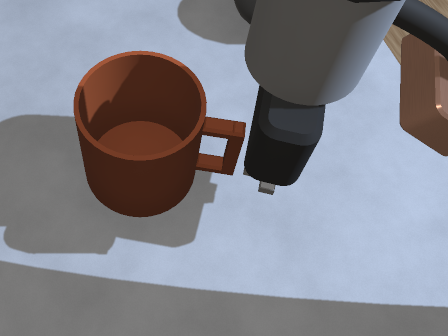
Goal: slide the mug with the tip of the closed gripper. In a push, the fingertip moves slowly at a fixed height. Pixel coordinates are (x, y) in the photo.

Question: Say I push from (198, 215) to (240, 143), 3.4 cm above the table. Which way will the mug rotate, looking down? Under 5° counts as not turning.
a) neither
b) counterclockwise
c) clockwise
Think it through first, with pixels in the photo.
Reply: In the photo, it goes mostly up.
The center of mass is at (147, 143).
The push's line passes right of the center of mass.
Pushing up, right of the center of mass, turns it counterclockwise.
Answer: b
